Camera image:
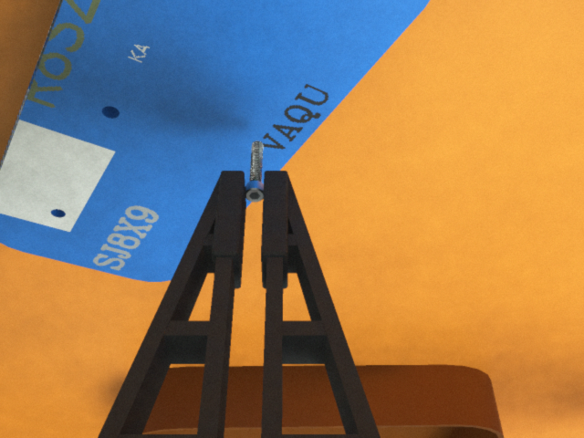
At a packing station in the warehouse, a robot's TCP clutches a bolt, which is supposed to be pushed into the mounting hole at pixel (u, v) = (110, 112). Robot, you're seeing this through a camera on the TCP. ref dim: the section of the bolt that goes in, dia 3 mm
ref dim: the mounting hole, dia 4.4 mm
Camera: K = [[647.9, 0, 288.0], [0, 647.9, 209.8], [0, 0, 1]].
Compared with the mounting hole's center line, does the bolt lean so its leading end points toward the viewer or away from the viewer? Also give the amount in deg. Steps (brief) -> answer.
If it were straight, the bolt would be seen about 48° from end-on
It's seen about 39° from end-on
Its back end leans 48 - 39 = 9° toward the viewer, so its leading end points away from the viewer
Final answer: 9° away

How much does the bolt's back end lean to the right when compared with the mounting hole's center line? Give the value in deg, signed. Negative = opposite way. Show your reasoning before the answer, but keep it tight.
Leading end at (257, 144)
10 mm back along its center line: (256, 170)
If it were straight, that would be at (257, 174)
The difference has a component of 2.4 px to the left
At about 4.01 px/mm, that's 2.4 / 4.01 = 0.6 mm
Its back end leans asin(0.6 / 10) = 3° that way, so its leading end points to the right
Final answer: -3

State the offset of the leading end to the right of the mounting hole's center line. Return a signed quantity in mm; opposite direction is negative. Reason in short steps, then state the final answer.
Leading end at (257, 144), mounting hole at (110, 112)
Gap along the axis ≈ 7.0 mm
Pushed straight in, it lands at (257, 125)
Its miss has a component of 147.3 px to the right
Scale that way ≈ 3.9 px/mm
Offset = 147.3 / 3.9 = 37.8 mm
Final answer: 37.8

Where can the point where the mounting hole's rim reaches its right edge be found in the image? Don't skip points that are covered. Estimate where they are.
(119, 113)

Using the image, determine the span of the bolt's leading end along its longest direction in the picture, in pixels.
12

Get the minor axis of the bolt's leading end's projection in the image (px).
9

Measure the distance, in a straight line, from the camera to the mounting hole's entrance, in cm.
17.4 cm

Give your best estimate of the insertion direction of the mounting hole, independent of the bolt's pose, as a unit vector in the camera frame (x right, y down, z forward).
[-0.03, -0.80, 0.59]

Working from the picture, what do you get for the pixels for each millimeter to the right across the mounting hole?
4.0

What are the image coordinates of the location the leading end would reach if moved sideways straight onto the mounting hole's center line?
(107, 132)
